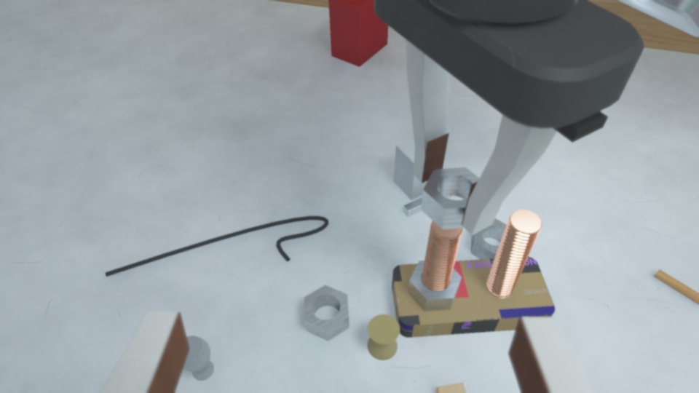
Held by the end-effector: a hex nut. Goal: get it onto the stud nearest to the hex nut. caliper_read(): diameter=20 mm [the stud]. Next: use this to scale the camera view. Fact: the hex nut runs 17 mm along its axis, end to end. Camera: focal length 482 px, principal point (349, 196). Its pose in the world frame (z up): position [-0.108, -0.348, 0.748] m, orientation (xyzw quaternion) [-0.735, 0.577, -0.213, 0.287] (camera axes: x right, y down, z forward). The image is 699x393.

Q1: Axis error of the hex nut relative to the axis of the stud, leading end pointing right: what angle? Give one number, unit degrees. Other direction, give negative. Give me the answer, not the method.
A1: +2.6
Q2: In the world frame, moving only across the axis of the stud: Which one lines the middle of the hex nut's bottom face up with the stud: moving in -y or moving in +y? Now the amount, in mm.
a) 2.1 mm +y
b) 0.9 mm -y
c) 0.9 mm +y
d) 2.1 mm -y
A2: c
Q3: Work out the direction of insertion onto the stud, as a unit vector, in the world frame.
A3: [0.00, 0.00, -1.00]
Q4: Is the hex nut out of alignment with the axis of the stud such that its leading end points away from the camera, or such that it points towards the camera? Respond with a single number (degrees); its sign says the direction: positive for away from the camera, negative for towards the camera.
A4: -2.5
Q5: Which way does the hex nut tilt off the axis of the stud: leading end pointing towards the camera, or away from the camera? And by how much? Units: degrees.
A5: 2.5° towards
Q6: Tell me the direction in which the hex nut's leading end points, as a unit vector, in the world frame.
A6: [-0.05, -0.04, -1.00]
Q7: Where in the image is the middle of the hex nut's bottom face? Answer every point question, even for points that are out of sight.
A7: (452, 207)
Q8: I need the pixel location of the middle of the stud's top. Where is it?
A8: (446, 225)
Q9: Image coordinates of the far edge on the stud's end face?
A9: (449, 215)
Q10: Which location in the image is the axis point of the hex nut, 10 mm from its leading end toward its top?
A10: (454, 195)
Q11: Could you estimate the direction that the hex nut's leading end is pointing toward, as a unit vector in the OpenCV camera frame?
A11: [0.05, 0.71, 0.71]
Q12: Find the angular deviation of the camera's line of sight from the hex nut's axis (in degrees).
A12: 44.2
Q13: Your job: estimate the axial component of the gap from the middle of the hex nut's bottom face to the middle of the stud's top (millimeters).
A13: 17.0
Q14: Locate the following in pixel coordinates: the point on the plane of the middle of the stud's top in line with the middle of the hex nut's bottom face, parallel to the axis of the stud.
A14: (448, 225)
